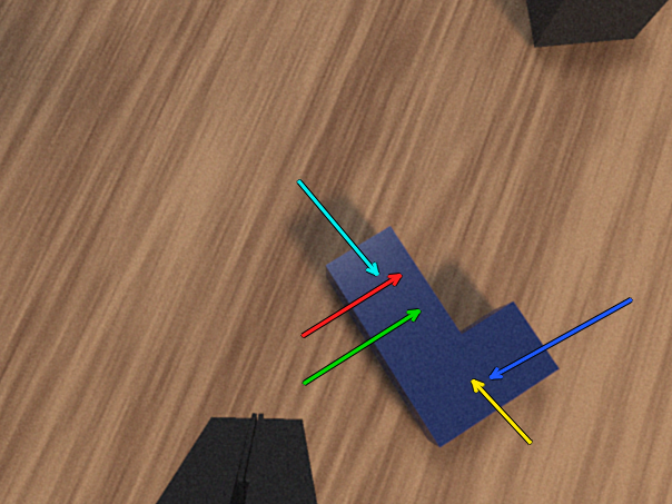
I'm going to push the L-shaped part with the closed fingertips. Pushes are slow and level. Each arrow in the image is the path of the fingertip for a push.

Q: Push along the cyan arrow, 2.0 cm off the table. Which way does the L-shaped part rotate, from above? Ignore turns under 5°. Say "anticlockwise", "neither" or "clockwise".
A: neither
